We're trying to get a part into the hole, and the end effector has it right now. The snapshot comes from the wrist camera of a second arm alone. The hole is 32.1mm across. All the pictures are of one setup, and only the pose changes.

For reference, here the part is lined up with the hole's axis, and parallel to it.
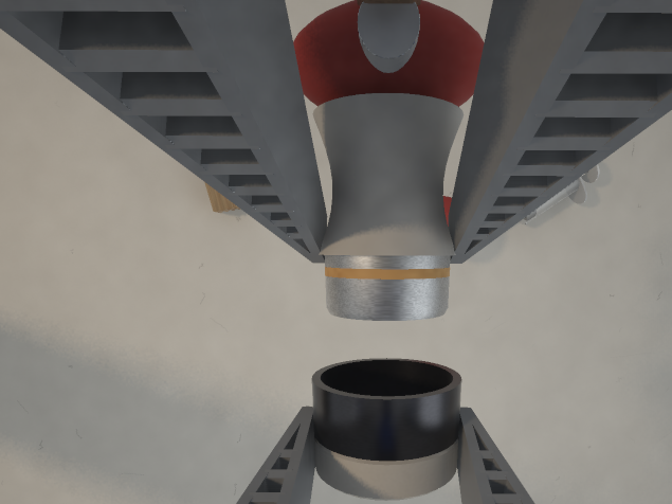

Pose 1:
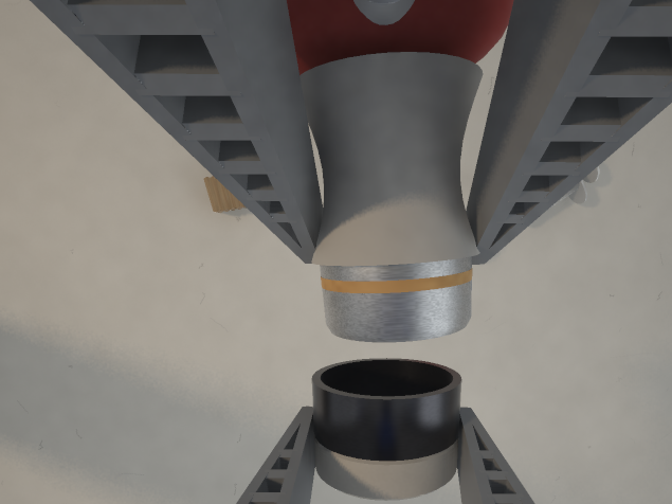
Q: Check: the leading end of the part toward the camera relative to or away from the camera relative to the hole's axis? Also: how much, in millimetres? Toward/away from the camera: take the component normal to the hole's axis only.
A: Toward, 17.4 mm

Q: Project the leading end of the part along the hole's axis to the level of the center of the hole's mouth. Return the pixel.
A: (397, 398)

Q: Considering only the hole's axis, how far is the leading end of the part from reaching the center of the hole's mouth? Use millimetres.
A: 15.3 mm

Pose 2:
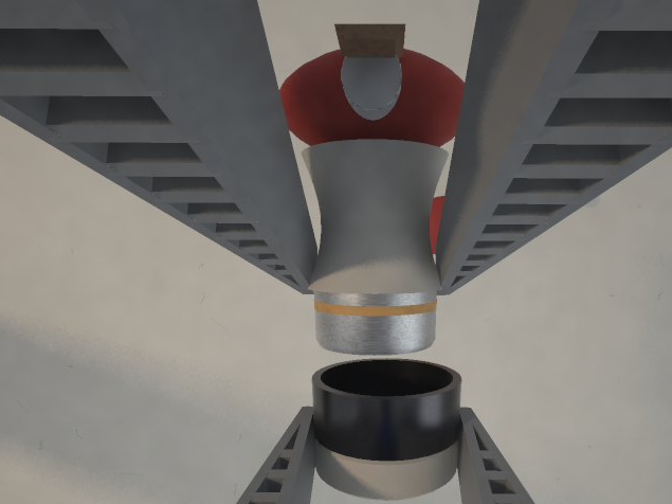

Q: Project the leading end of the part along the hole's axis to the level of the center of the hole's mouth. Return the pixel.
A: (375, 375)

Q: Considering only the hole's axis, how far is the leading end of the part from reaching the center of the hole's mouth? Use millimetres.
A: 8.1 mm

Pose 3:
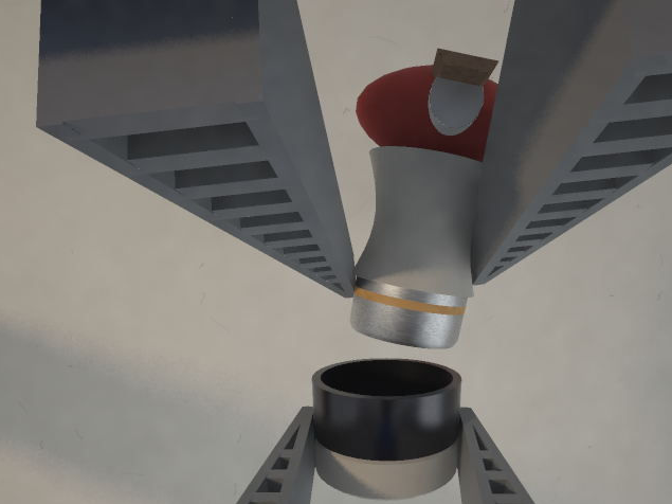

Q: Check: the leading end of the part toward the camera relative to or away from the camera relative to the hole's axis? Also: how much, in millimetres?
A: Away, 9.1 mm

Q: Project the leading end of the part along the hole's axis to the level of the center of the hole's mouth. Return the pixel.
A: (402, 366)

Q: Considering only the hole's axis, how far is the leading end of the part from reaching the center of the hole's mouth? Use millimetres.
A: 8.4 mm

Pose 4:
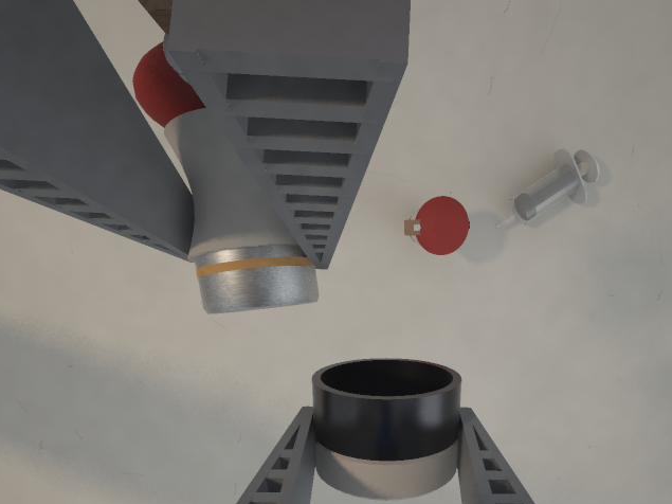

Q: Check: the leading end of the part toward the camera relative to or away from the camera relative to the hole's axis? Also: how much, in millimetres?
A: Away, 12.0 mm

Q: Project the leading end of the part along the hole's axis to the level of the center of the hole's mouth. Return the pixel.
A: (268, 366)

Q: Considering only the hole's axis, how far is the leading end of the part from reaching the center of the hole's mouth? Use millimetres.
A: 15.2 mm

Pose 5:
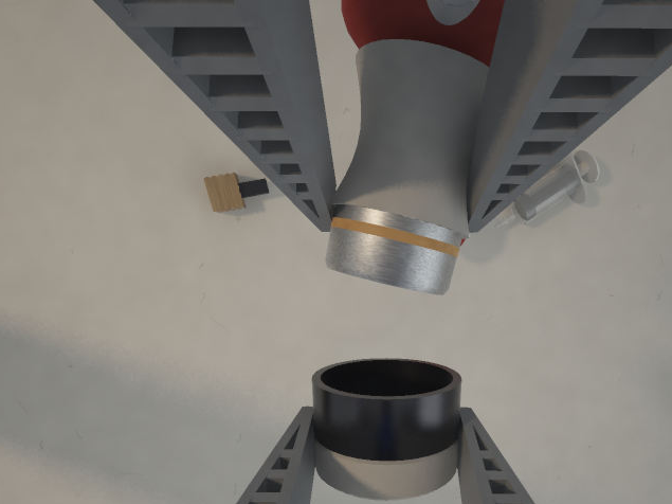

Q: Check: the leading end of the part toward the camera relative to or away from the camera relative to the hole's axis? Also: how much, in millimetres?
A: Toward, 2.2 mm

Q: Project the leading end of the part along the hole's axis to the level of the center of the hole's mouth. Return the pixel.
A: (385, 378)

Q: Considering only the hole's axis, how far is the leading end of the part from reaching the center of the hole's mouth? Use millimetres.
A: 22.7 mm

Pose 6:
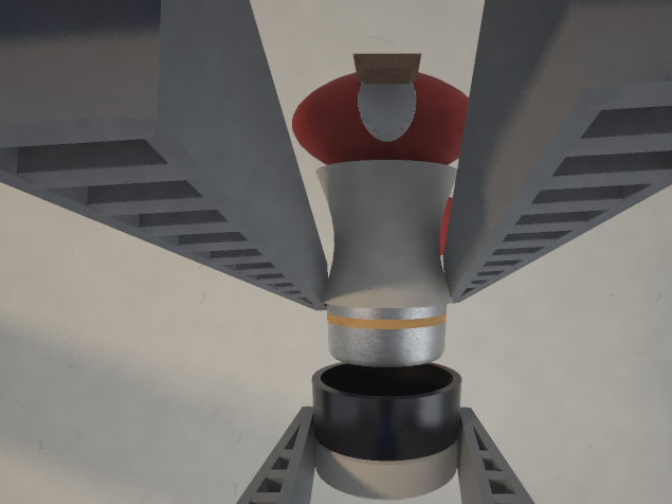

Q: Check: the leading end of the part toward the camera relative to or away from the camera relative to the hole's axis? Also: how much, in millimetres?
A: Away, 1.9 mm

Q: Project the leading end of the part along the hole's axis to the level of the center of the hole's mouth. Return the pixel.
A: (386, 373)

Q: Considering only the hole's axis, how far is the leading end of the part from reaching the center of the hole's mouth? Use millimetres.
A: 5.1 mm

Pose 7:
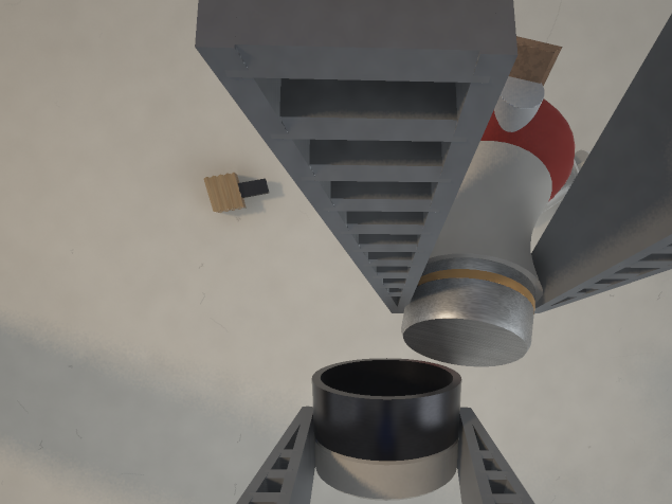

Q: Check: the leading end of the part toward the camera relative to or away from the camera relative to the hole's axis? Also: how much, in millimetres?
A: Toward, 7.4 mm

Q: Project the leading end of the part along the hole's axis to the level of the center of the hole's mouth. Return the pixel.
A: (461, 386)

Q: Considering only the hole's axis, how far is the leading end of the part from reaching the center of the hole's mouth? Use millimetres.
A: 9.4 mm
